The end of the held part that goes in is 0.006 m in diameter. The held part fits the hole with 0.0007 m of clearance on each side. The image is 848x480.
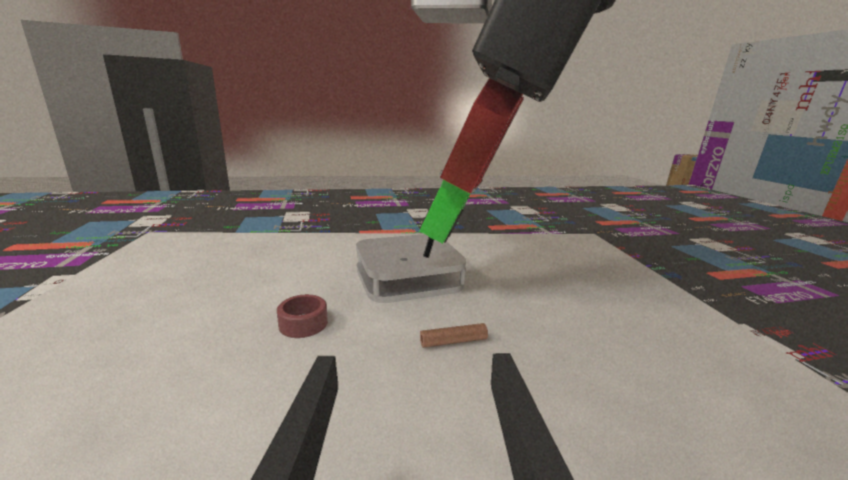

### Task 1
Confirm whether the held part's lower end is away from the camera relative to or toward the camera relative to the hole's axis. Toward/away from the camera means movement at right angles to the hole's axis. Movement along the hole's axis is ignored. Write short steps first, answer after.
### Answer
Tip at (426,256), hole at (404,259)
Gap along the axis ≈ 9.5 mm
Pushed straight in, it lands at (425,266)
Its miss has a component of 6.3 px toward the camera
Scale that way ≈ 0.47 px/mm
Offset = 6.3 / 0.47 = 13.4 mm
So: Toward

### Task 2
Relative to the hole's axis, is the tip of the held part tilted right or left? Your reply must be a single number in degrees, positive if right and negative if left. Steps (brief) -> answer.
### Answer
Tip at (426,256)
10 mm back along its center line: (429,246)
If it were straight, that would be at (426,245)
The difference has a component of 2.6 px right
At about 1.18 px/mm, that's 2.6 / 1.18 = 2.2 mm
Its top leans asin(2.2 / 10) = 13° that way, so its tip points left
So: -13

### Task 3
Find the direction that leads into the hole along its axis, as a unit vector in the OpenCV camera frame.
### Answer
[-0.05, 0.93, 0.36]

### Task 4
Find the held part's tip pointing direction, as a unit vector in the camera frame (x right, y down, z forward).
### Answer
[-0.27, 0.91, 0.33]
